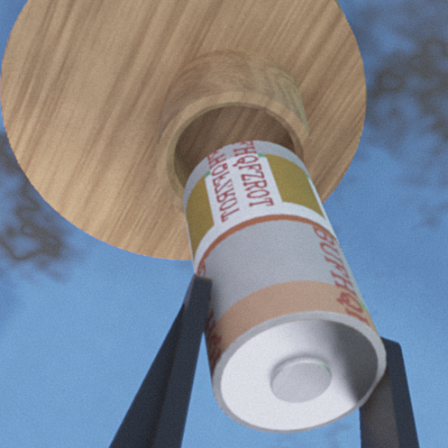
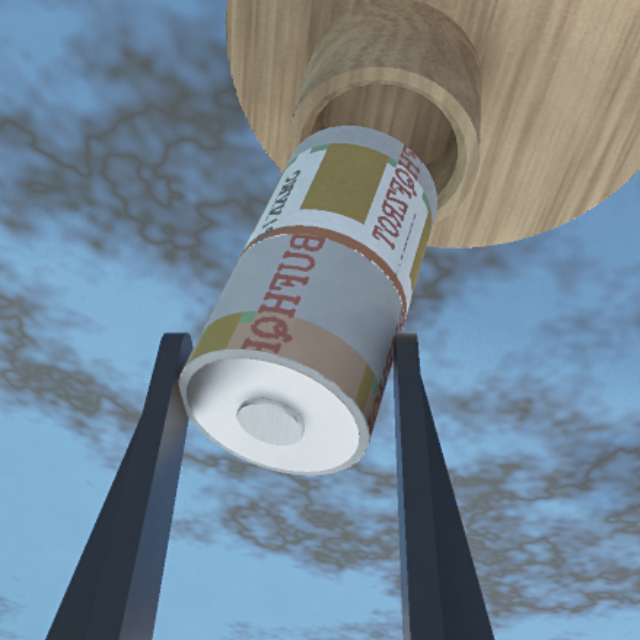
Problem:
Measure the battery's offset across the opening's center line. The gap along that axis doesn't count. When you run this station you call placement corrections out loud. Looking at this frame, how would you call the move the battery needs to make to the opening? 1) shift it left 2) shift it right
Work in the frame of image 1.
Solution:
1
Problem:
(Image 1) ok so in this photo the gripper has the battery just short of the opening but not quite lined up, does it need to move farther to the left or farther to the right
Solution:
farther to the left
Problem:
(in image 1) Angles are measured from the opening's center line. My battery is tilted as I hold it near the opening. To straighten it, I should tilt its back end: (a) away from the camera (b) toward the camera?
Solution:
b
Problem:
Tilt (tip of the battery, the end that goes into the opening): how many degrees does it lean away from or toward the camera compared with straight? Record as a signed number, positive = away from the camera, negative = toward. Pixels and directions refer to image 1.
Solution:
-2°
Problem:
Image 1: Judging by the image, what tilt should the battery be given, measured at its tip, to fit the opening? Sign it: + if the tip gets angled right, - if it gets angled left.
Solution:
7°
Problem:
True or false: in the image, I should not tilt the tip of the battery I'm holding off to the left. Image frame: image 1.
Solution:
True
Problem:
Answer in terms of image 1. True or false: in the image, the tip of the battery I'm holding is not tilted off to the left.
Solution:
False
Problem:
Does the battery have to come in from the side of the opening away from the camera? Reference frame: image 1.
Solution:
Yes
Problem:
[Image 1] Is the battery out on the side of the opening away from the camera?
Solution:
Yes
